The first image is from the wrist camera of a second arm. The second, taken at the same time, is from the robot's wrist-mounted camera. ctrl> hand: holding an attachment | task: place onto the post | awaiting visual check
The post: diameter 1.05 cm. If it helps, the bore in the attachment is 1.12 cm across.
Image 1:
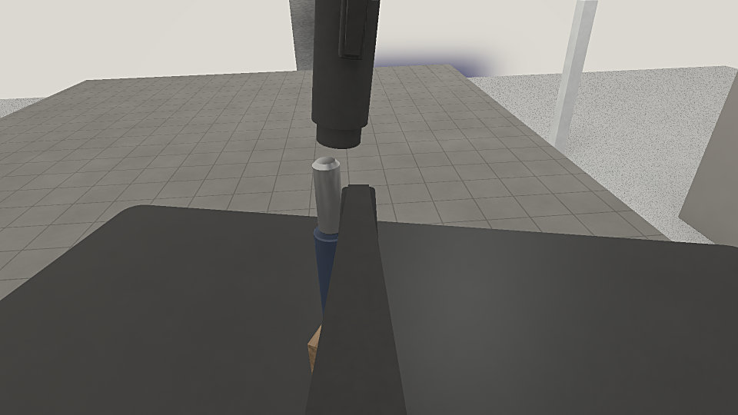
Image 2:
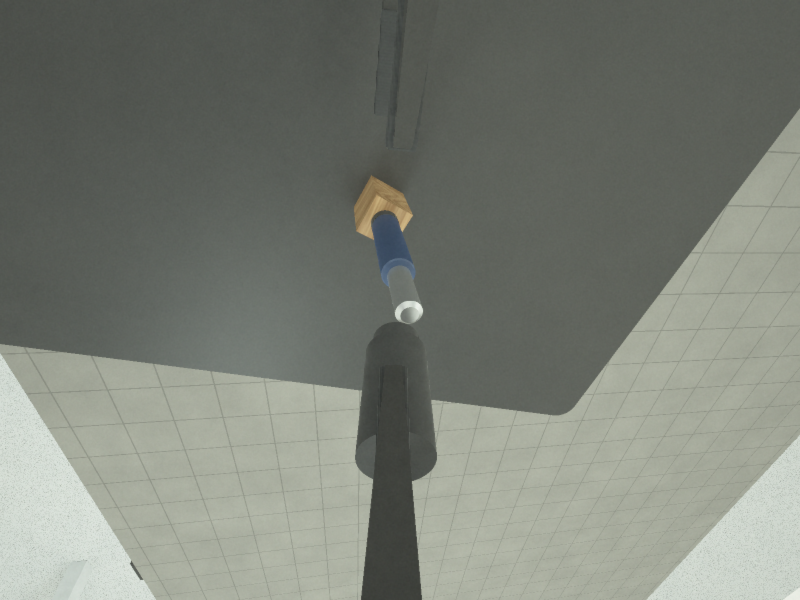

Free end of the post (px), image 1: (325, 160)
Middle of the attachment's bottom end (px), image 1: (338, 140)
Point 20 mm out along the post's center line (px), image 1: (321, 107)
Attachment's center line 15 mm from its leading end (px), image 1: (340, 102)
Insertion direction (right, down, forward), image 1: [0.03, 0.87, 0.50]
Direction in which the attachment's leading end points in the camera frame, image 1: [-0.10, 0.86, 0.50]
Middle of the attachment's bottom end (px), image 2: (396, 340)
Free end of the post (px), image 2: (409, 315)
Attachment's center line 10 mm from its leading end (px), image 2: (396, 358)
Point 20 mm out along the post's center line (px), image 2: (419, 349)
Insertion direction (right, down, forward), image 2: [-0.14, -0.54, 0.83]
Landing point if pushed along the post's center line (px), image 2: (394, 333)
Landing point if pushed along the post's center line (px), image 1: (339, 151)

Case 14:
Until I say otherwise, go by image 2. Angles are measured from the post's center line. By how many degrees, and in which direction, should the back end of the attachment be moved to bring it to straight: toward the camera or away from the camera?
3°, away from the camera

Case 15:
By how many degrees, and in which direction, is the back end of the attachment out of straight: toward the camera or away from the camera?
3°, toward the camera

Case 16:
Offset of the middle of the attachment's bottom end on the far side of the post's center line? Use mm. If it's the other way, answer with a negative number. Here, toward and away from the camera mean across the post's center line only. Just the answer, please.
+7

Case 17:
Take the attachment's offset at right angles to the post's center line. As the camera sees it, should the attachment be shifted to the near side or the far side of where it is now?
the near side

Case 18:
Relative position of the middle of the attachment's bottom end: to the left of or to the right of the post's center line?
Left

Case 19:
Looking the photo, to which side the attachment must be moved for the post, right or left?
Right

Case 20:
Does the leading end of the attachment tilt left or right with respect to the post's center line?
Right

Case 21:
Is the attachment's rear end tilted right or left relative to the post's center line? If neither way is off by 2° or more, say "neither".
Left
